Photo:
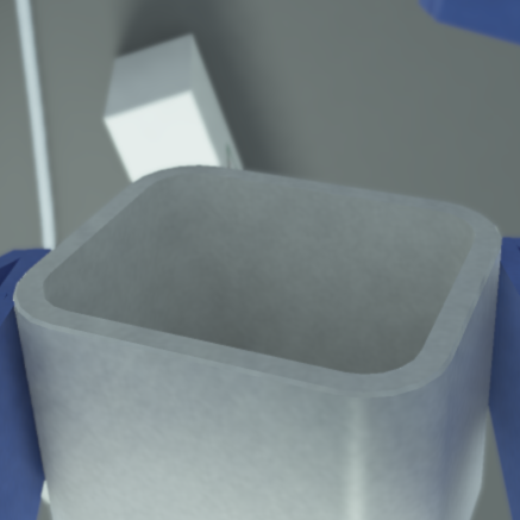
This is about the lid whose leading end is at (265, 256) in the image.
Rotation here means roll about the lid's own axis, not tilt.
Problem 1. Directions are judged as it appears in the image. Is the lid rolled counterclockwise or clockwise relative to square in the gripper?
Clockwise
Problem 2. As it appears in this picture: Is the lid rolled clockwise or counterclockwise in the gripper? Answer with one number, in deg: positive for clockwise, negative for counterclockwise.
22.3
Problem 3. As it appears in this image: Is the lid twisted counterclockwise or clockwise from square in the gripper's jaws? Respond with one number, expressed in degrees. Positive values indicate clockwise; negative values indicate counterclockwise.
22.3
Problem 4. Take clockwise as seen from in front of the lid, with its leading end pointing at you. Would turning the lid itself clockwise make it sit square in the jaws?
No
